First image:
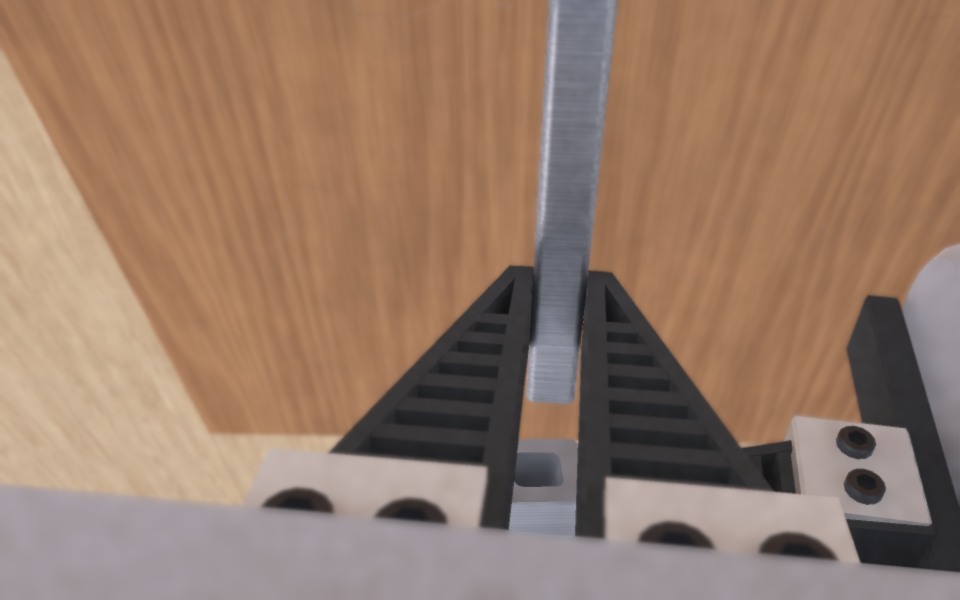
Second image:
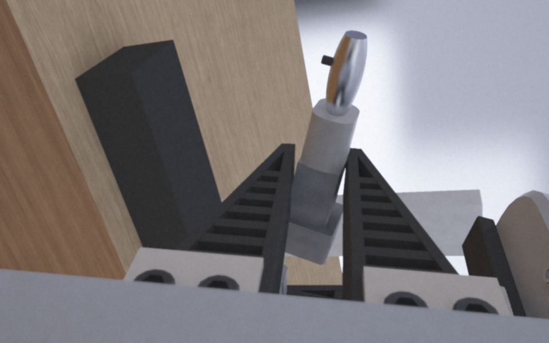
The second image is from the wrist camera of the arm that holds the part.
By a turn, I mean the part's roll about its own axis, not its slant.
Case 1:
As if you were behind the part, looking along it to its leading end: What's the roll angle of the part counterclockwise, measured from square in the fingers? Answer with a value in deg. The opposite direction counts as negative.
-12

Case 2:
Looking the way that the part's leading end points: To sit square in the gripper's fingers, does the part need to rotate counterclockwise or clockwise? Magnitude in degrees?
counterclockwise, 12°

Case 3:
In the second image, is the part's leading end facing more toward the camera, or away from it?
away

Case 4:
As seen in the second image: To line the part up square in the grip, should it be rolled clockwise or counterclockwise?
counterclockwise

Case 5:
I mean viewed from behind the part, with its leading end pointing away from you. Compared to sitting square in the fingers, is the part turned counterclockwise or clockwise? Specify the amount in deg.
clockwise, 12°
